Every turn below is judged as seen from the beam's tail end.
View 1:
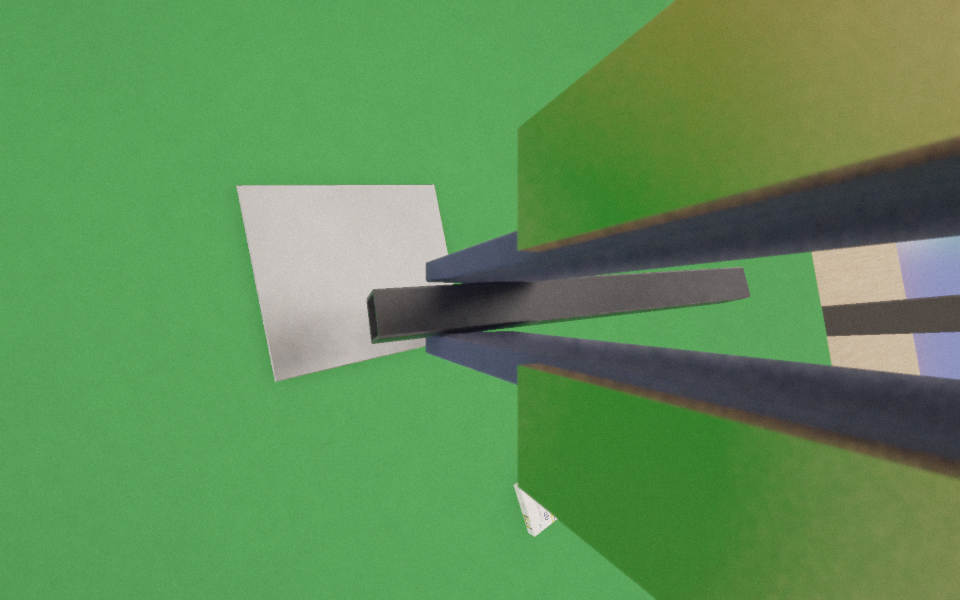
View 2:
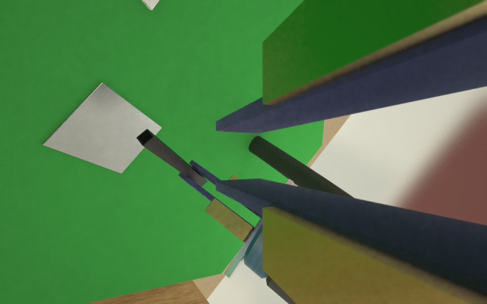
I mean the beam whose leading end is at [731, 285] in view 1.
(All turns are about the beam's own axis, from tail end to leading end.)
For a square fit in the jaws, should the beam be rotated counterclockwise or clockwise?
clockwise
